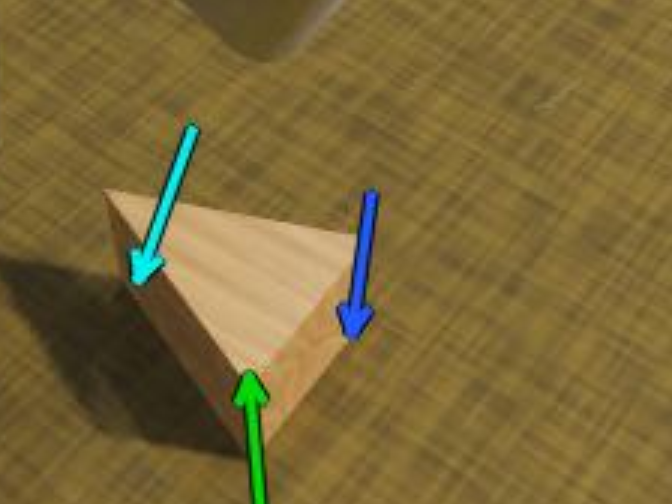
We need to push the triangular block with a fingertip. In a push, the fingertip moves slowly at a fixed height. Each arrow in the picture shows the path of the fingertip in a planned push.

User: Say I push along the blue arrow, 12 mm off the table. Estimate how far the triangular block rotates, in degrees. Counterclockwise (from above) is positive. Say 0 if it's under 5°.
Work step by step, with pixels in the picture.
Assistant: The push goes from (371, 194) to (351, 333).
In the picture, it goes mostly down.
The center of mass is at (241, 312). Projected to the push's height, it's at (241, 320).
The push's line passes right of the center of mass.
Pushing down, right of the center of mass, turns it clockwise.
Answer: -38
